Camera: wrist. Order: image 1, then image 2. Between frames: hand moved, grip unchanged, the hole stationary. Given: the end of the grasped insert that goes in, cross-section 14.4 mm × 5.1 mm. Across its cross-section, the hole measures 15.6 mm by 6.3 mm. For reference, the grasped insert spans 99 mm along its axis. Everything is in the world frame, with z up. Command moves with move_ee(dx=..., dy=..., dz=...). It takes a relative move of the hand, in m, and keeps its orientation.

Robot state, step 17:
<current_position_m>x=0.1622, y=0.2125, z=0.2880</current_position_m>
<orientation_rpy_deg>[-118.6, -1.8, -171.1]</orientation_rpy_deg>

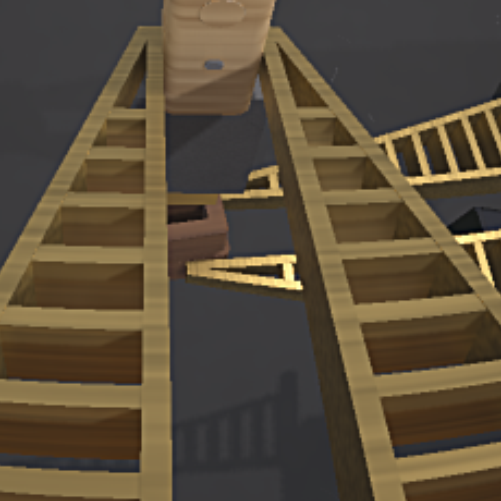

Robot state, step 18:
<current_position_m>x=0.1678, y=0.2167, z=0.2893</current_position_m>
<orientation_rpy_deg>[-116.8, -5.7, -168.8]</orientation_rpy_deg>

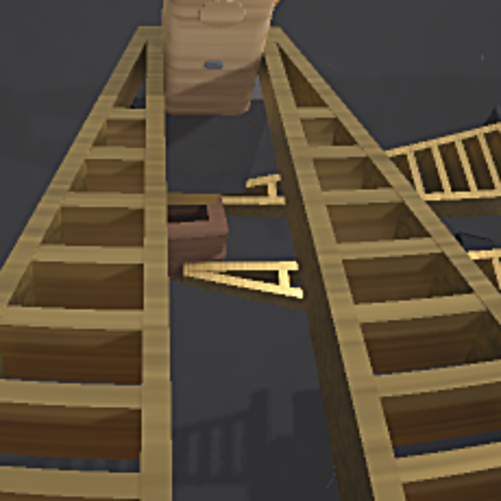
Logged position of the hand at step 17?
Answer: x=0.1622, y=0.2125, z=0.2880
